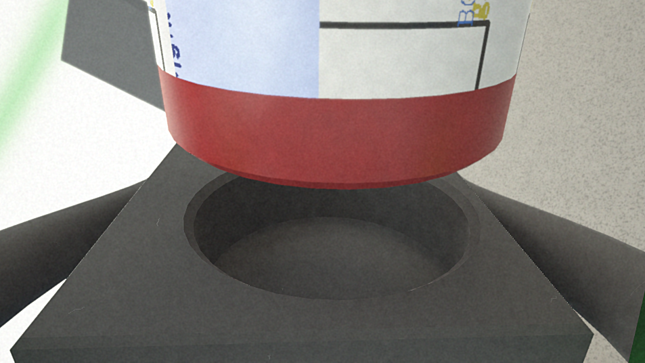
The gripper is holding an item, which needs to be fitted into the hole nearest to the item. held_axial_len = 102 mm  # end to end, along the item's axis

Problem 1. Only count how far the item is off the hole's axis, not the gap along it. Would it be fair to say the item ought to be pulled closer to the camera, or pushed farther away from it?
pushed
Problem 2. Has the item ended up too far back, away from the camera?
No
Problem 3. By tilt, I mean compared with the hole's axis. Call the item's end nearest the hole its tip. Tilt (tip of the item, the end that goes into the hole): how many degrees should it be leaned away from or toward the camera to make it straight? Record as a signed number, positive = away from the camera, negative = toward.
-2°
